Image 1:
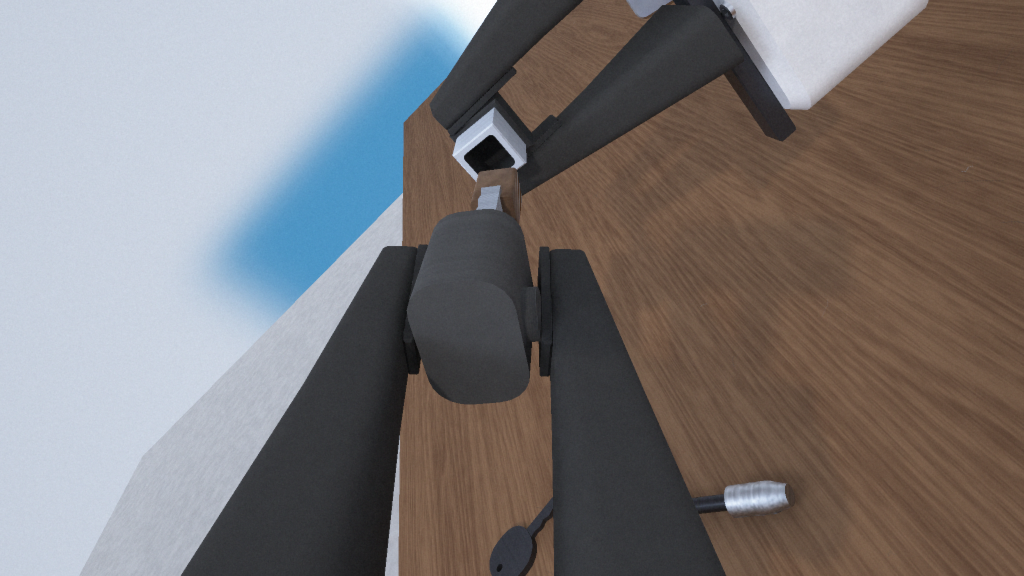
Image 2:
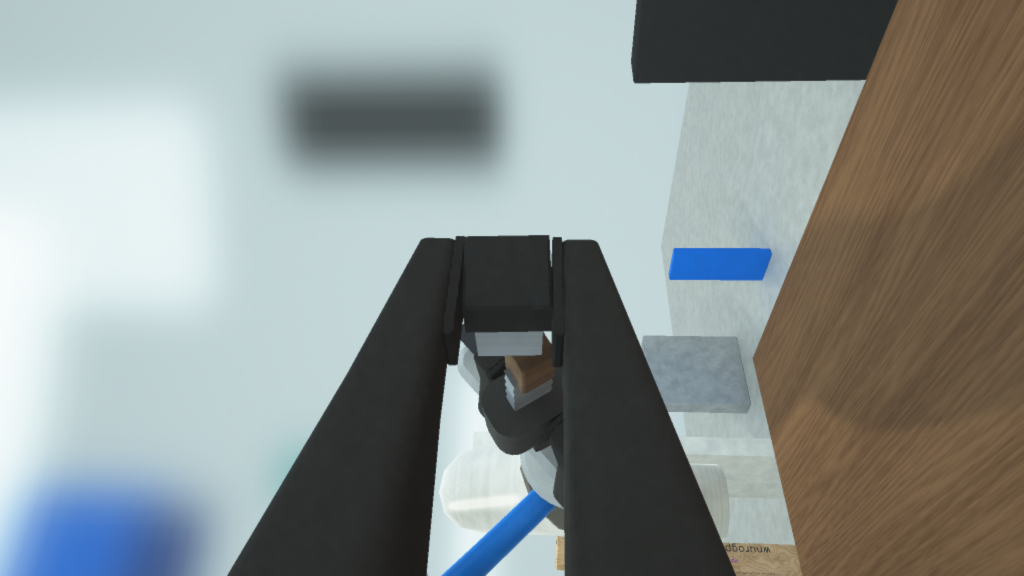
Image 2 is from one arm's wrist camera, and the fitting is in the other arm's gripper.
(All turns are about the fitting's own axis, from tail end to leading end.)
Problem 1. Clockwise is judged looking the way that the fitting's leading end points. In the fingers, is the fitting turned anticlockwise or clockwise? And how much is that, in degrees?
anticlockwise, 11°

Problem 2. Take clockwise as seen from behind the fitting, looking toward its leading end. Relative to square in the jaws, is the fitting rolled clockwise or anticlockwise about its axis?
anticlockwise

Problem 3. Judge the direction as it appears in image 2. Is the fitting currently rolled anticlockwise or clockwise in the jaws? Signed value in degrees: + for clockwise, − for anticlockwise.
11
